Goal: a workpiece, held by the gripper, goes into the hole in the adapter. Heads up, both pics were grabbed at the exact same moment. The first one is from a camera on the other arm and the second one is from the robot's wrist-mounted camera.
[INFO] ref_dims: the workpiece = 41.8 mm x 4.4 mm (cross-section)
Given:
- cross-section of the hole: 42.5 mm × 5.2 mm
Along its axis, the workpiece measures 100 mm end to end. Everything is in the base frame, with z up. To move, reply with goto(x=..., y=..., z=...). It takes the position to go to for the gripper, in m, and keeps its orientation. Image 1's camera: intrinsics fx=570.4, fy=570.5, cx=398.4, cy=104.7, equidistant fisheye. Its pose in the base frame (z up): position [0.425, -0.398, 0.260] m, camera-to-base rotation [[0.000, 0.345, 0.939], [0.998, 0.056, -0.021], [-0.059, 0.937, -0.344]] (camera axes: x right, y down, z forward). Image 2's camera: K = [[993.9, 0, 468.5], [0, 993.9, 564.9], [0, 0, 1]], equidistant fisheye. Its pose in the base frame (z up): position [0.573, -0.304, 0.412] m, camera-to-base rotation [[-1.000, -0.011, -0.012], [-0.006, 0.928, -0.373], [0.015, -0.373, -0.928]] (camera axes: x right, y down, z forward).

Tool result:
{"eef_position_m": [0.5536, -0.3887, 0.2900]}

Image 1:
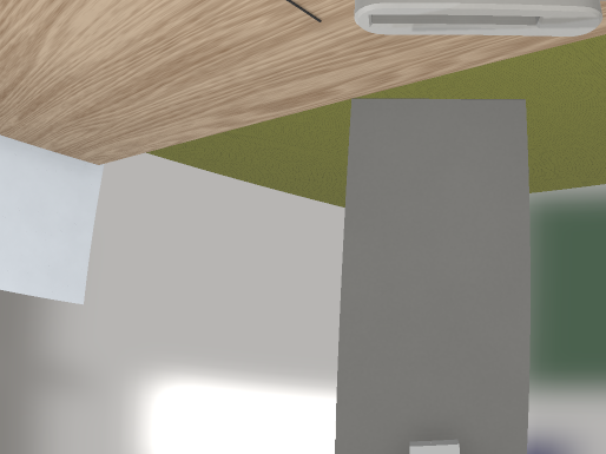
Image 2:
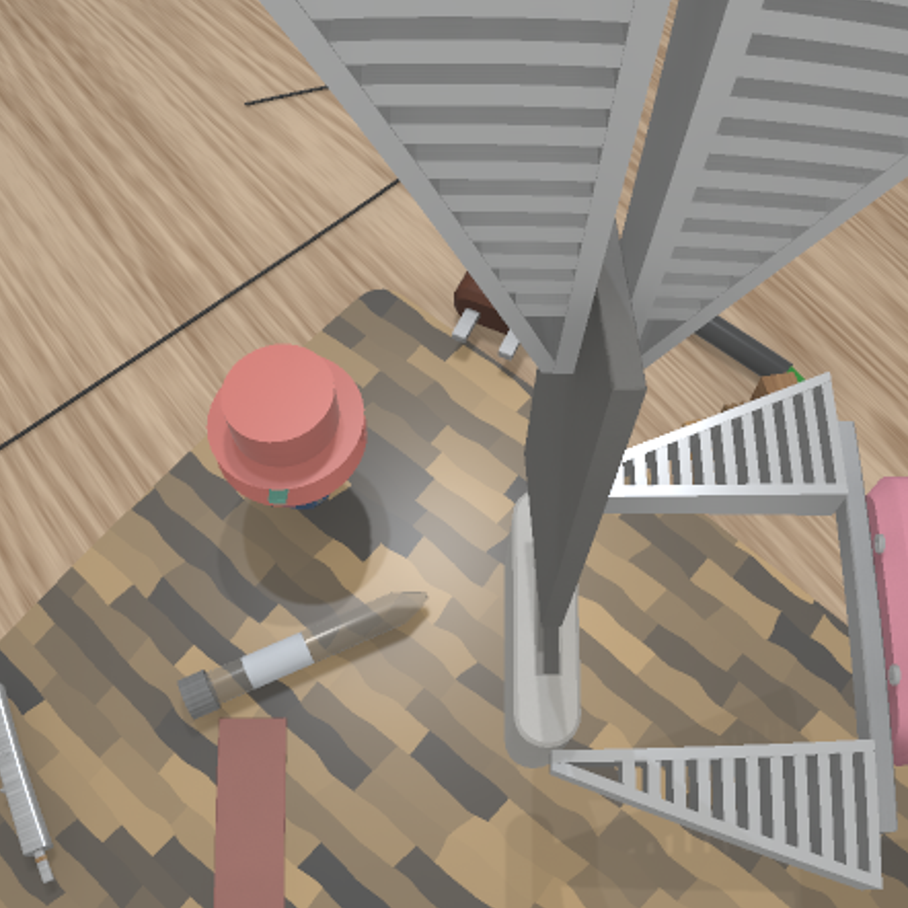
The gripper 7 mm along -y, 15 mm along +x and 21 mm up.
goto(x=0.5686, y=-0.3957, z=0.3110)
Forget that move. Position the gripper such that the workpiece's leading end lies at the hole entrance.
goto(x=0.5507, y=-0.3850, z=0.2693)
